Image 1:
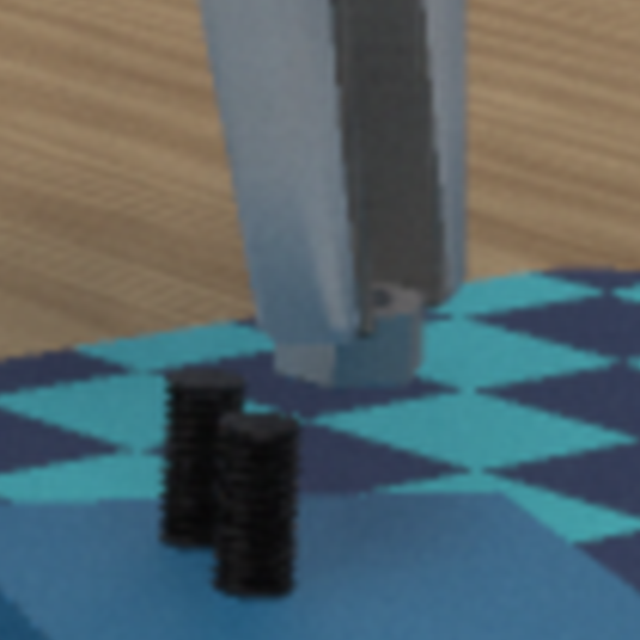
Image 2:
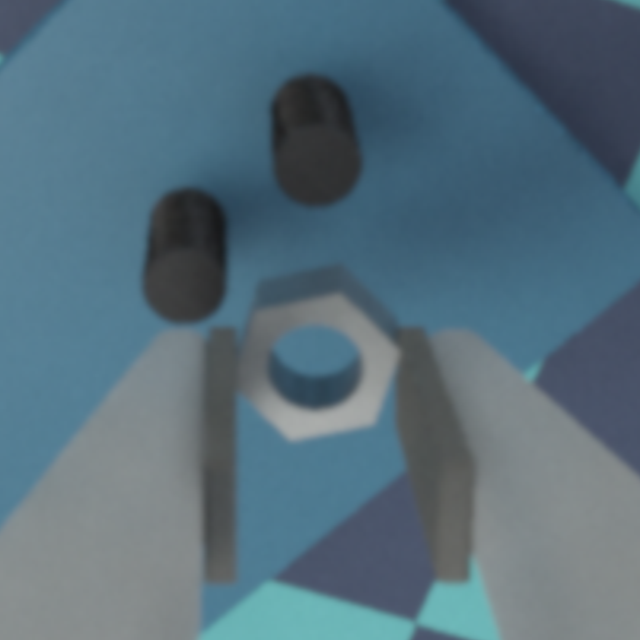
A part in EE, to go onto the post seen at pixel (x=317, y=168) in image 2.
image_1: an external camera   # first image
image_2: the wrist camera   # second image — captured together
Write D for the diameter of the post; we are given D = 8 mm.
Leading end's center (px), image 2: [316, 334]
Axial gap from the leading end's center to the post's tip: 3.1 mm
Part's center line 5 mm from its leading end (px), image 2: [315, 359]
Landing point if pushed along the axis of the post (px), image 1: [347, 401]
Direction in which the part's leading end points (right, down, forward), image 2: [0.06, -0.42, 0.90]
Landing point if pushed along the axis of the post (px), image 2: [314, 319]
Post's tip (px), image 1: [206, 377]
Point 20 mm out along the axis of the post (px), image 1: [215, 167]
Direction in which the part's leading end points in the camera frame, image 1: [0.00, 0.99, 0.15]
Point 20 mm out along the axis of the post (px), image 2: [330, 258]
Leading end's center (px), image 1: [348, 369]
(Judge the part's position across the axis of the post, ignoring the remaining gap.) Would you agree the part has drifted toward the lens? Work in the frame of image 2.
No
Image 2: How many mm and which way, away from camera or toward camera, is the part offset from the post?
14.6 mm away from the camera.
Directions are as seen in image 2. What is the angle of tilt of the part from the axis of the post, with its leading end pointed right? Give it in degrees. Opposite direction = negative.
3
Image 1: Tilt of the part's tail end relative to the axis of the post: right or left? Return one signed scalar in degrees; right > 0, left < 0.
-2
